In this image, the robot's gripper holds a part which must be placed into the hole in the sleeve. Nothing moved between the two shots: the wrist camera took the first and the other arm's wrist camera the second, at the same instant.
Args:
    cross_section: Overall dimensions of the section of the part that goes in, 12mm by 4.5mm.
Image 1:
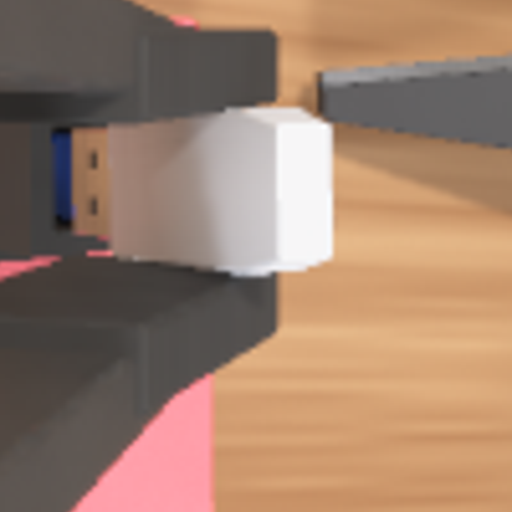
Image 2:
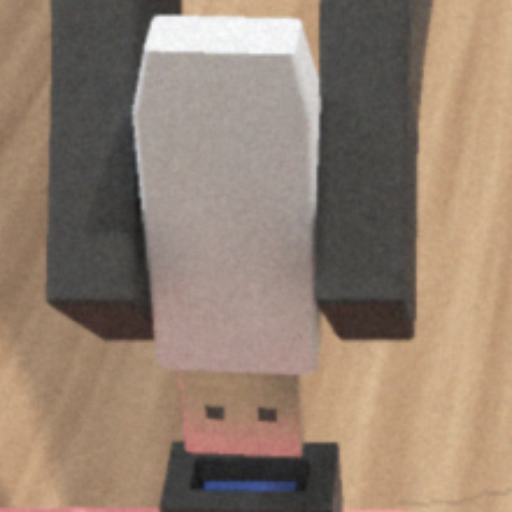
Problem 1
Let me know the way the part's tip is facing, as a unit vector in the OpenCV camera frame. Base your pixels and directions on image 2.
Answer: [0.02, 0.72, 0.69]
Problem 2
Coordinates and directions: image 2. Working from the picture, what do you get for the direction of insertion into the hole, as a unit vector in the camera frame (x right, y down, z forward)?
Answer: [0.07, 0.72, 0.69]
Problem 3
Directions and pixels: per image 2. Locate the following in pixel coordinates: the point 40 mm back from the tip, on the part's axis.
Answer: [227, 99]
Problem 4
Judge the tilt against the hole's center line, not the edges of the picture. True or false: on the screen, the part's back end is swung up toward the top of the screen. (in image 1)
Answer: True
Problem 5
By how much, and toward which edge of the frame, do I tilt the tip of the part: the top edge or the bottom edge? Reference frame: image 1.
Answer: 2.7° toward the top edge
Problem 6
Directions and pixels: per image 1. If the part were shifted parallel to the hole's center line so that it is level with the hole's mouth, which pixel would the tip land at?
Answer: [72, 178]
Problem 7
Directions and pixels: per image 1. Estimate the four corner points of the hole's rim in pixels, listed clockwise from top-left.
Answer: [52, 125], [90, 124], [91, 229], [53, 232]
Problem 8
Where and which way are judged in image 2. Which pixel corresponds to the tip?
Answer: [245, 441]
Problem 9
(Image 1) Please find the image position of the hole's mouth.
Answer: [71, 177]
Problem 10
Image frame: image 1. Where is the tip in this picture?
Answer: [89, 180]
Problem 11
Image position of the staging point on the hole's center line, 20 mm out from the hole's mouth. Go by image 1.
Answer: [151, 190]
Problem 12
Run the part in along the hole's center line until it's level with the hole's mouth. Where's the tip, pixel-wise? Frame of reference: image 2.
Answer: [249, 474]
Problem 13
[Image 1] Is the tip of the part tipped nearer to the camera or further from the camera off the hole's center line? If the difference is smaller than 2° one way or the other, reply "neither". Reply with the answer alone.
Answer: neither
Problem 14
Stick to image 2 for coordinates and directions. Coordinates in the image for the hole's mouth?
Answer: [250, 474]
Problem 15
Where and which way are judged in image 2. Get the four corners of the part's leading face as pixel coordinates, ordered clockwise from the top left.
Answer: [191, 424], [305, 429], [301, 458], [185, 453]
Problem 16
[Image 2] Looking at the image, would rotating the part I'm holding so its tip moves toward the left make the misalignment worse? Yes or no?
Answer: Yes
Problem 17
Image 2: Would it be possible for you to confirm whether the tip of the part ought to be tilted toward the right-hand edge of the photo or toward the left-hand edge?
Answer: It ought to be tilted toward the right-hand edge.
